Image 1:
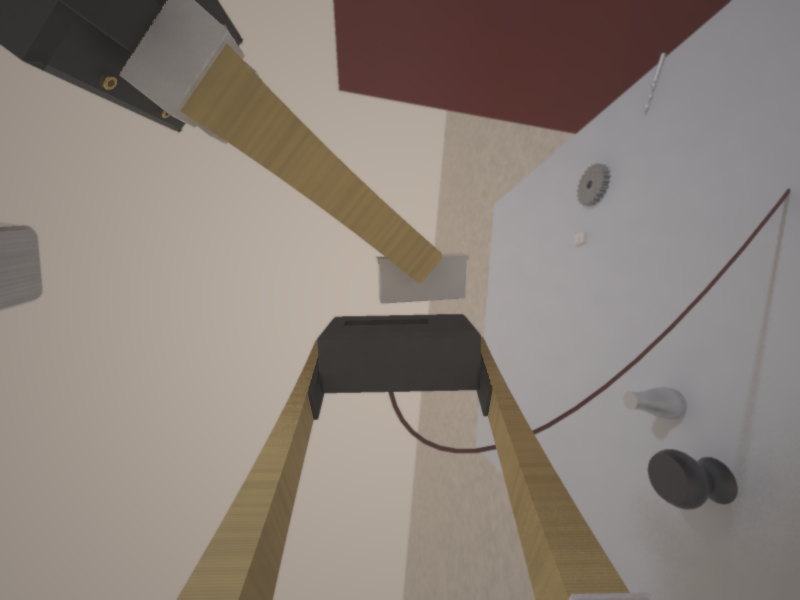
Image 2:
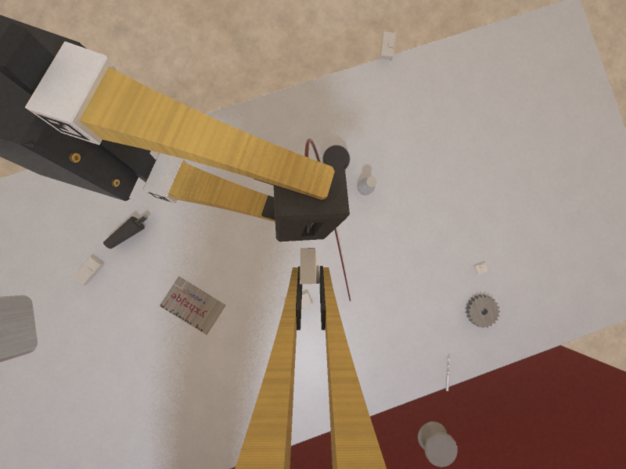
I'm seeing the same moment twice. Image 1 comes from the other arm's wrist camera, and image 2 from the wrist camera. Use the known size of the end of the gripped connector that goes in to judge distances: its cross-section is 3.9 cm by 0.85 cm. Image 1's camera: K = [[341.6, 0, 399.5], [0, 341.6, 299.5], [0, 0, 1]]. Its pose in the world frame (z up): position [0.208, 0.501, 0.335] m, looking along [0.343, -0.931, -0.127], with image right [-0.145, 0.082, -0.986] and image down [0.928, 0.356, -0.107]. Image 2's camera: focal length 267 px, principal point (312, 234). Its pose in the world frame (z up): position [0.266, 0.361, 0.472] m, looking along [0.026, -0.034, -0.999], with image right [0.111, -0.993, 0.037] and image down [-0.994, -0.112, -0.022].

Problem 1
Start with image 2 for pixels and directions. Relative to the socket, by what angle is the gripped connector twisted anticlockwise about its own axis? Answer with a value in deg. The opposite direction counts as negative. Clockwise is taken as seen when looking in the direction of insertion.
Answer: 10
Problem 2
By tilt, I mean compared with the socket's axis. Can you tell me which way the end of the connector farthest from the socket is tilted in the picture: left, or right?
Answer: Left
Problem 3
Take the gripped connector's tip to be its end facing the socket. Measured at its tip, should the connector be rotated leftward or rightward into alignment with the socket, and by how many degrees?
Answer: Leftward, 4°
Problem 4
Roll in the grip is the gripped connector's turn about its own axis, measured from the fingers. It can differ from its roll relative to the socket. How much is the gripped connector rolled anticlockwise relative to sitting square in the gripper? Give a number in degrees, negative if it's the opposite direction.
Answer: 3
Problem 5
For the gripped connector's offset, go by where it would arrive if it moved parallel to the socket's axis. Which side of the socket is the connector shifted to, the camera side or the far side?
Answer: The far side, 16 mm.
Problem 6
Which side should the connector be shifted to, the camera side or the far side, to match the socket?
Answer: The camera side, 16 mm.
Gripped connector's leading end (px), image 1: (422, 298)
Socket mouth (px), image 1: (386, 322)
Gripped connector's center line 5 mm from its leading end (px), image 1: (422, 288)
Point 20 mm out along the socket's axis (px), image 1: (385, 279)
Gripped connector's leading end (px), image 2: (309, 251)
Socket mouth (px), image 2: (311, 230)
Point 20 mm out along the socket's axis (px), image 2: (313, 265)
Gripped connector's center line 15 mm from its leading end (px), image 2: (310, 276)
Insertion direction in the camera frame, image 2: [-0.08, -0.98, 0.17]
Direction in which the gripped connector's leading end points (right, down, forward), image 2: [-0.01, -0.98, 0.17]
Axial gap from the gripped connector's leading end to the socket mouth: 11 mm
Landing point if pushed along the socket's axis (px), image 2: (308, 235)
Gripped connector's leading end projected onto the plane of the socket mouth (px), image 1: (422, 321)
